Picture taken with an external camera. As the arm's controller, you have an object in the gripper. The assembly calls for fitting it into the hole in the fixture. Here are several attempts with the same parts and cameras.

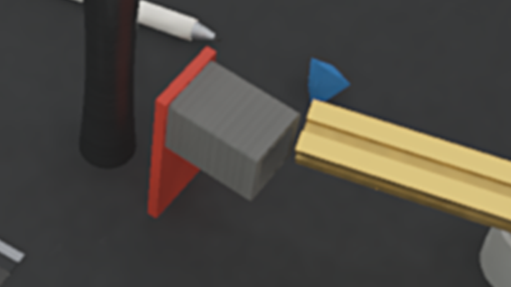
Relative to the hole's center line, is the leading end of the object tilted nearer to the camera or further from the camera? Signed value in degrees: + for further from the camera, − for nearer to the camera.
-8
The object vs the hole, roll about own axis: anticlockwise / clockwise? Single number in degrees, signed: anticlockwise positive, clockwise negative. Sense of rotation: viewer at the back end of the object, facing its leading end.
21

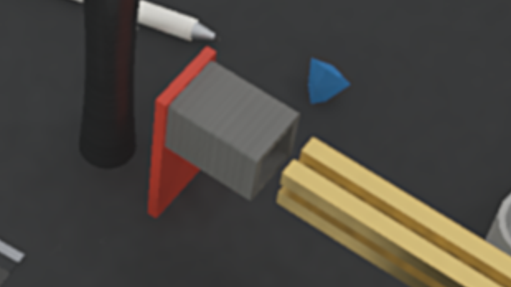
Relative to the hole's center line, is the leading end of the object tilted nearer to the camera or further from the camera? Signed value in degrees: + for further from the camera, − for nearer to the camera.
0
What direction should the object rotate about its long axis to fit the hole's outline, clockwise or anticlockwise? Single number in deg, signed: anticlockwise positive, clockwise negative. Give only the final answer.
0

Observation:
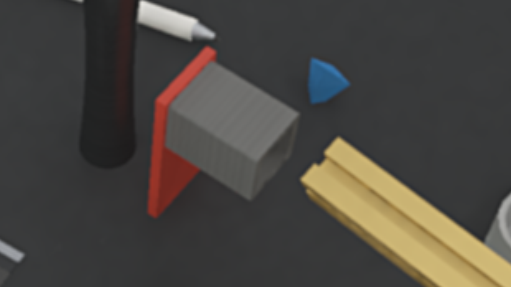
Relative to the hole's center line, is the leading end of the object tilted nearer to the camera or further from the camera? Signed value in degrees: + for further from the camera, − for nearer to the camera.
7
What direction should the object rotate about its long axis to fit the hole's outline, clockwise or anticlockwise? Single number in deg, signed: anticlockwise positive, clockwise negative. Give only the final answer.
-21

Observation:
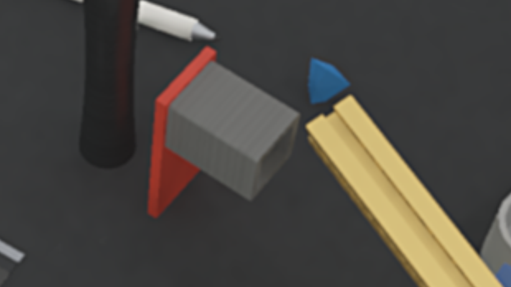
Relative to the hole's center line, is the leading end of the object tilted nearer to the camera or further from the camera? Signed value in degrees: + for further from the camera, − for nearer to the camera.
6
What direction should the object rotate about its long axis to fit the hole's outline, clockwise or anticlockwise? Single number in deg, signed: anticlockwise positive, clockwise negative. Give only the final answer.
-20

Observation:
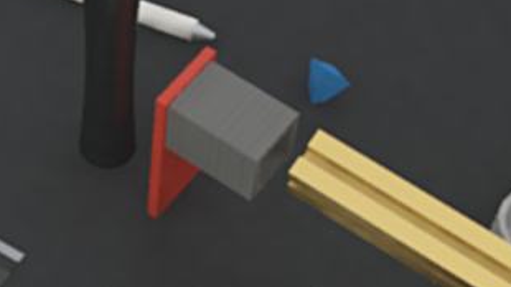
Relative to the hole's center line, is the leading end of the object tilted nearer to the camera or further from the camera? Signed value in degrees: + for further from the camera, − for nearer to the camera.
-3
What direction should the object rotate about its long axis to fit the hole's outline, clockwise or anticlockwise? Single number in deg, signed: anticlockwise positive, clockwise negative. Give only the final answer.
-13

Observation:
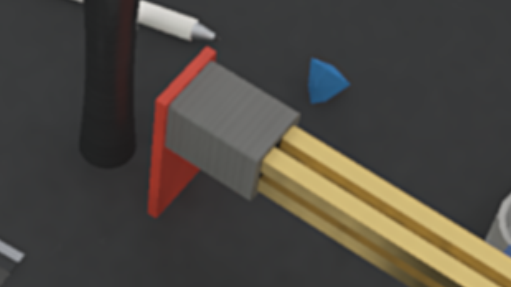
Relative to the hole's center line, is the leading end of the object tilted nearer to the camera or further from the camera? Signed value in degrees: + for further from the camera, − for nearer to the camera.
0
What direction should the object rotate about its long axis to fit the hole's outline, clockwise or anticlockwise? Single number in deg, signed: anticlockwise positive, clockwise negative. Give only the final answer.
0

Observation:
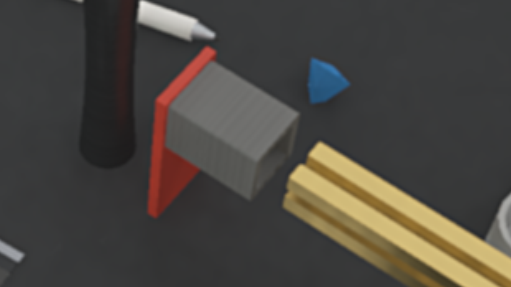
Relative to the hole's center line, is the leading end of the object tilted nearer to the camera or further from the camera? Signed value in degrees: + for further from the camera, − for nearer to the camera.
0
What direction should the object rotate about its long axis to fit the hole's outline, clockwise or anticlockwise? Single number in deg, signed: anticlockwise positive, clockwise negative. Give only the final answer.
0

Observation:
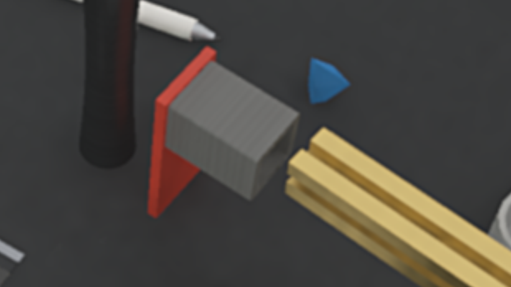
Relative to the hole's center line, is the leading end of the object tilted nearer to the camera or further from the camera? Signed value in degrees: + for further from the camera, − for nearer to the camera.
5
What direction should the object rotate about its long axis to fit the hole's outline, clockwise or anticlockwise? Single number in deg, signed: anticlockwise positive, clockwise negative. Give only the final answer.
-2
